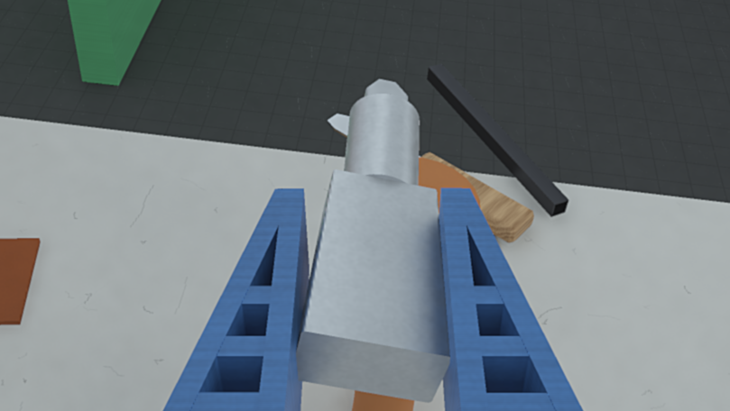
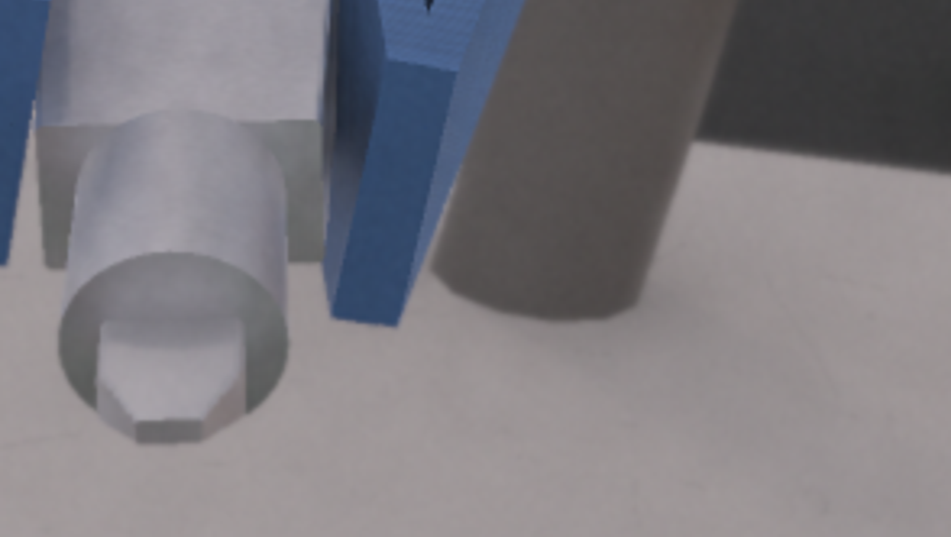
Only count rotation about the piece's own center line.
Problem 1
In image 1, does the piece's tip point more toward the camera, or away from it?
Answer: away
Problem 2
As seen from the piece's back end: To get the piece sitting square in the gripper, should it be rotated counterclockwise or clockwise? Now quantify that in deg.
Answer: counterclockwise, 13°
